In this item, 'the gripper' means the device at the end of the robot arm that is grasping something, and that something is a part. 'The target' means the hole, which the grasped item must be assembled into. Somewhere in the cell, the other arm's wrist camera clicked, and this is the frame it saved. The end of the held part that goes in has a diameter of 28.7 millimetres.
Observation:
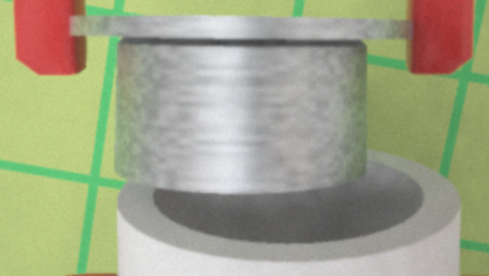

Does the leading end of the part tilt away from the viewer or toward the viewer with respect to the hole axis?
toward
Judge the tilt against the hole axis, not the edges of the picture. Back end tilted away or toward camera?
away
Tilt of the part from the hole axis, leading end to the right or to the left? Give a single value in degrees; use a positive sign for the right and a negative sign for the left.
-1.0
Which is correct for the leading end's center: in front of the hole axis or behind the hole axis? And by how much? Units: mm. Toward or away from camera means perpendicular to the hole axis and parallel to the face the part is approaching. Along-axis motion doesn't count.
behind, 2.4 mm
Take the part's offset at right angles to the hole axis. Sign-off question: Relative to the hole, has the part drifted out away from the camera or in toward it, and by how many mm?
Out away from the camera, 2.4 mm
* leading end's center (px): [241, 165]
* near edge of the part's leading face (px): [237, 193]
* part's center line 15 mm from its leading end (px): [243, 35]
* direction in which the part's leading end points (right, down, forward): [-0.01, 1.00, -0.05]
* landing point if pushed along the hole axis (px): [241, 181]
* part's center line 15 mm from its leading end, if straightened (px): [240, 36]
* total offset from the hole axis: 5.8 mm
